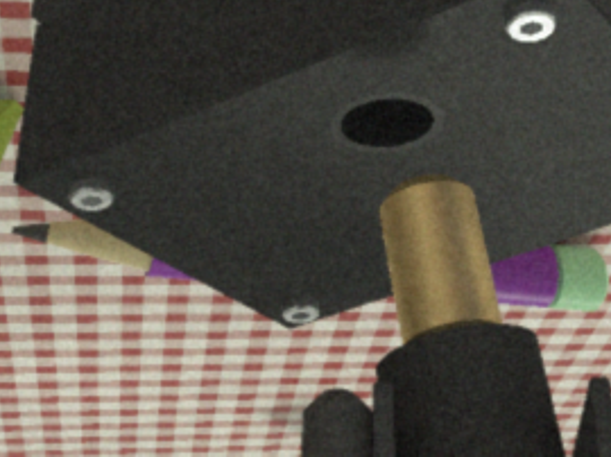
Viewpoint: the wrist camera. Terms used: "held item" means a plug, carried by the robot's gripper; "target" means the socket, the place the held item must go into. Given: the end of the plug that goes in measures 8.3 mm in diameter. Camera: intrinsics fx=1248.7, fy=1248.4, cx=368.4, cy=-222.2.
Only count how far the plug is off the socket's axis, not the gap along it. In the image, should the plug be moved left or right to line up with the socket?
Left

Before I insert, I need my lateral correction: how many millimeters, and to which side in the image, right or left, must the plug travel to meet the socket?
2.8 mm, left

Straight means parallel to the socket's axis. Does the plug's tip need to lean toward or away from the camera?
It needs to lean away from the camera.

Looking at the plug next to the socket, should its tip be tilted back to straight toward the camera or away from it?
Its tip should be tilted back away from the camera.

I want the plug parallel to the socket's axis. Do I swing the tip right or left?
right

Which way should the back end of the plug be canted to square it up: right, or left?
It should be canted left.

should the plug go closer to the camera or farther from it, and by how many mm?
farther from the camera, 4.8 mm

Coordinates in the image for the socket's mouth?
(387, 123)

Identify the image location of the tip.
(423, 189)

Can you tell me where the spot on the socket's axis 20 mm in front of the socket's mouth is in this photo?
(405, 336)

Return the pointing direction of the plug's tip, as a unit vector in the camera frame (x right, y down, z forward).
[-0.16, -0.73, 0.66]

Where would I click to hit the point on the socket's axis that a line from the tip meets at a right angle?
(395, 217)

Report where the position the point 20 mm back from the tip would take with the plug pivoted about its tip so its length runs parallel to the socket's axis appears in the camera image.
(449, 435)

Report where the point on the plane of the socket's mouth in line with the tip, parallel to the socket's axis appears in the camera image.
(413, 94)
